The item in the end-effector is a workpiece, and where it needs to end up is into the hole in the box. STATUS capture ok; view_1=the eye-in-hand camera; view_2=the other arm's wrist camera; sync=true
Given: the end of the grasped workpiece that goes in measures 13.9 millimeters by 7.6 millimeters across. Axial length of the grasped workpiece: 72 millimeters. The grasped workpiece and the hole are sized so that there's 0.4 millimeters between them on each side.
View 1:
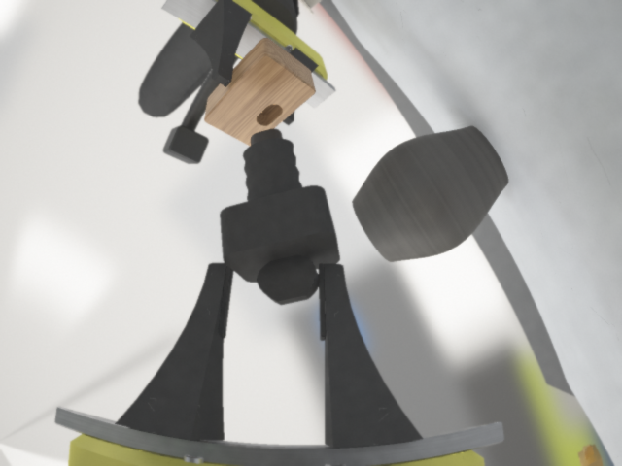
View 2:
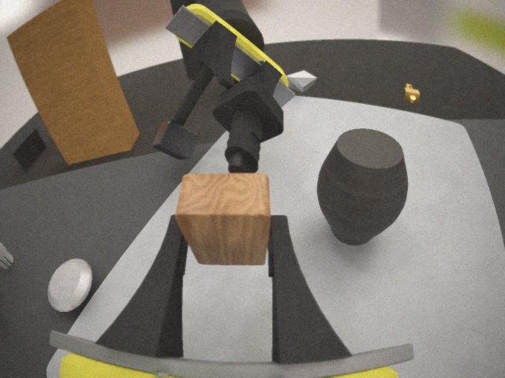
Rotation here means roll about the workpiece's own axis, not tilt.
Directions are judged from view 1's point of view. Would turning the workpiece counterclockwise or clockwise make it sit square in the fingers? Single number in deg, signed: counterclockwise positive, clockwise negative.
-9.2

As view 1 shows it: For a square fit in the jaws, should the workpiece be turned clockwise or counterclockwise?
clockwise

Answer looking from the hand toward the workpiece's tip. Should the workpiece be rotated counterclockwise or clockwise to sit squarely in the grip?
clockwise

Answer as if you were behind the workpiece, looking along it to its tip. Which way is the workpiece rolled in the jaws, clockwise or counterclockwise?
counterclockwise
